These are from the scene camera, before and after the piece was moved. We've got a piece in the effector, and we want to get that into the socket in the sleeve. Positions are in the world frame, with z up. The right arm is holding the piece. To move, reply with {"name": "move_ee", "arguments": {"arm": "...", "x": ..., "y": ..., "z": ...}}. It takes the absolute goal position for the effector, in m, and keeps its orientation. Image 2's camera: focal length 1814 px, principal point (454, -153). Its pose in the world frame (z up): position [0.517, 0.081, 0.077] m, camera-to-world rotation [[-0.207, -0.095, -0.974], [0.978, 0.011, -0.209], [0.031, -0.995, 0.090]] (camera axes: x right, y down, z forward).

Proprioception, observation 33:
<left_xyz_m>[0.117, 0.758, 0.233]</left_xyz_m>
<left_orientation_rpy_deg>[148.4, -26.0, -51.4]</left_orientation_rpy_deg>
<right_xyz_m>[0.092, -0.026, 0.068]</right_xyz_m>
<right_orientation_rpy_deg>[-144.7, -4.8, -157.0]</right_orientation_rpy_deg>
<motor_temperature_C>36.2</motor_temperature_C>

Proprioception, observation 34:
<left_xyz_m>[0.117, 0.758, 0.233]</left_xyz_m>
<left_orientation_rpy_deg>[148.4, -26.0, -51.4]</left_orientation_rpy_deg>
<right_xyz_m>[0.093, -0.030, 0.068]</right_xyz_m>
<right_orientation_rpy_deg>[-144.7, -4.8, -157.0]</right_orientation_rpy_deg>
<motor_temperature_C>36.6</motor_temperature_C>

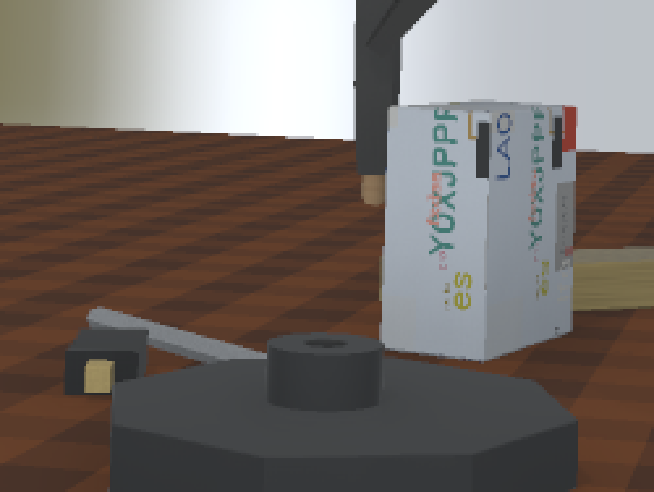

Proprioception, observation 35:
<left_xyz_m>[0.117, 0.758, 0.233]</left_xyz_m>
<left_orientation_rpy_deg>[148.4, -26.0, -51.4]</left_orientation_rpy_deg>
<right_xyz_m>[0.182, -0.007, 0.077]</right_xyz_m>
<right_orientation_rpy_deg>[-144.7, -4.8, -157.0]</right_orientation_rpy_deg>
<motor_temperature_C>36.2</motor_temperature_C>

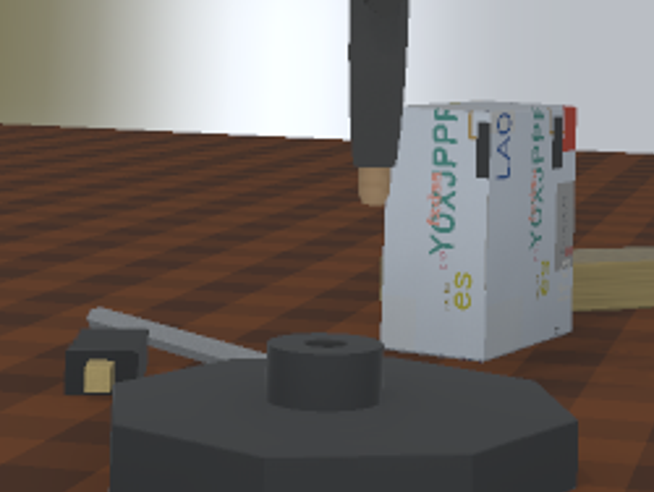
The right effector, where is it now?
[0.182, -0.007, 0.077]
